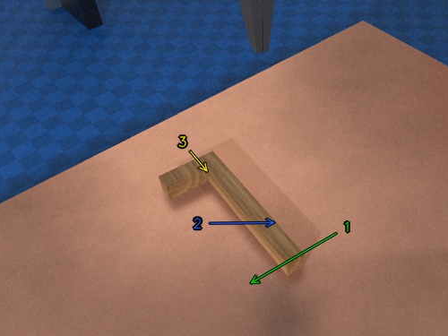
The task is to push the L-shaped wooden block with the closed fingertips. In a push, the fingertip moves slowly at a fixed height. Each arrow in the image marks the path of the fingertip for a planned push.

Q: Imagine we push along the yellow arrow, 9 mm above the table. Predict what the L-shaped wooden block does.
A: It slides along with almost no turn.
